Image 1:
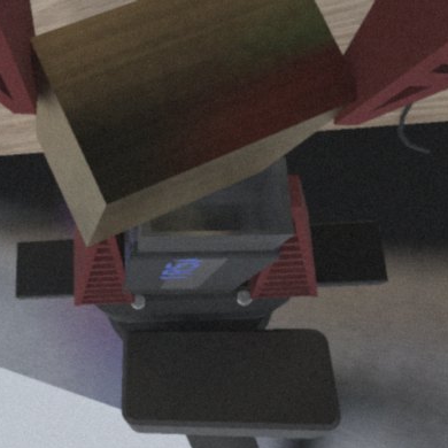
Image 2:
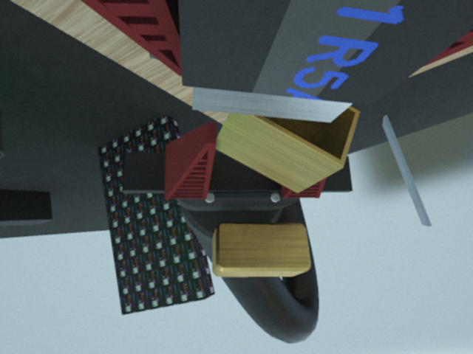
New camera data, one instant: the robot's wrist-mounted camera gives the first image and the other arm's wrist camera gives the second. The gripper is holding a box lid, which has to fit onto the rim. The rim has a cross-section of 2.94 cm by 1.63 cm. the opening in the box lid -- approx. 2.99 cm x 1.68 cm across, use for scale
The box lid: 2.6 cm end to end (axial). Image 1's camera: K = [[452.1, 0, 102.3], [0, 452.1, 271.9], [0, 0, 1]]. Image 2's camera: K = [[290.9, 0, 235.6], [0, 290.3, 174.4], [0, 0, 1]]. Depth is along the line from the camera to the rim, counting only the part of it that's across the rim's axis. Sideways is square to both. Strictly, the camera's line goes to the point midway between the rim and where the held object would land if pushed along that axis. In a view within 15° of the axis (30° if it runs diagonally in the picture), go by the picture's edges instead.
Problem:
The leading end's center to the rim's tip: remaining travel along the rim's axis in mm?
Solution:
13.9 mm

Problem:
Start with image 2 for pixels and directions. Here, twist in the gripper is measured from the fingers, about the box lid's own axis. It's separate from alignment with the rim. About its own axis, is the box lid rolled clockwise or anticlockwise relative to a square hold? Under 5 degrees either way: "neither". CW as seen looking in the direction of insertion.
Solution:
Anticlockwise

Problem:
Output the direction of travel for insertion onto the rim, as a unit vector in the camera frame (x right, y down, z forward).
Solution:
[0.16, -0.22, -0.96]

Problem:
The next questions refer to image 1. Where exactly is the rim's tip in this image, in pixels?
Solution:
(215, 195)

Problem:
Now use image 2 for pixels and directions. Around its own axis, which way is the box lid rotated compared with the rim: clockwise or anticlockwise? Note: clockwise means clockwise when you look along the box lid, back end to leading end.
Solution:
Anticlockwise

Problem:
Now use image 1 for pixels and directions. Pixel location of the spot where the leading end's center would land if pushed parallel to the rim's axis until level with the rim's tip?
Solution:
(144, 188)

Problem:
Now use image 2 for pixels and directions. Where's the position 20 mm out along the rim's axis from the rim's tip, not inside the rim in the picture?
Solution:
(246, 119)

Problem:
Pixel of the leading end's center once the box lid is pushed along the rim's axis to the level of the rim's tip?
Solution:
(324, 80)

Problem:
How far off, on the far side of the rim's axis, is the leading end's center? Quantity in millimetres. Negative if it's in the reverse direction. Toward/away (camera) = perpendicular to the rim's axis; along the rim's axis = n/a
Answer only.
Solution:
8.6

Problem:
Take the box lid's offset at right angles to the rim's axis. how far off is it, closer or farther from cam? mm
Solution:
farther, 8.6 mm

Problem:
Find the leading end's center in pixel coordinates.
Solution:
(301, 108)

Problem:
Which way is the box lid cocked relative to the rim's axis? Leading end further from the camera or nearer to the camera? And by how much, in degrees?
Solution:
Further, 9 degrees

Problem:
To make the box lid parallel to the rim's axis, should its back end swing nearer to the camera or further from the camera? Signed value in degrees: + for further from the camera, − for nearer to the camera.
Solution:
9

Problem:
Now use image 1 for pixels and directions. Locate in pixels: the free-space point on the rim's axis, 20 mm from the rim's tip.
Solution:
(246, 145)

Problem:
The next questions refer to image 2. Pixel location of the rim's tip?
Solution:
(264, 80)

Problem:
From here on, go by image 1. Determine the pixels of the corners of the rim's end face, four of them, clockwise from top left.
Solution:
(139, 159), (285, 156), (294, 234), (142, 236)

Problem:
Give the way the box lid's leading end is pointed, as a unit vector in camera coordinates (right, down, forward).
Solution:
[-0.11, 0.12, 0.99]

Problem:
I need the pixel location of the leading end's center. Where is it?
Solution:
(151, 155)

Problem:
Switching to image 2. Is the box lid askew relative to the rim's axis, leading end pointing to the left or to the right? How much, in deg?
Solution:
Right, 3 degrees

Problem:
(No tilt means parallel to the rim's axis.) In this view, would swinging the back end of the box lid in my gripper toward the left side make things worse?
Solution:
Yes

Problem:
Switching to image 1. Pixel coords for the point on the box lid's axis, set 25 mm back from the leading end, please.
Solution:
(199, 73)

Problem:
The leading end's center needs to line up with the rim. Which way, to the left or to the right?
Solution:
Right

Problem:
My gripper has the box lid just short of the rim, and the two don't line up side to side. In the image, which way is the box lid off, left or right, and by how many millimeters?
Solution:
Left, 13.4 mm
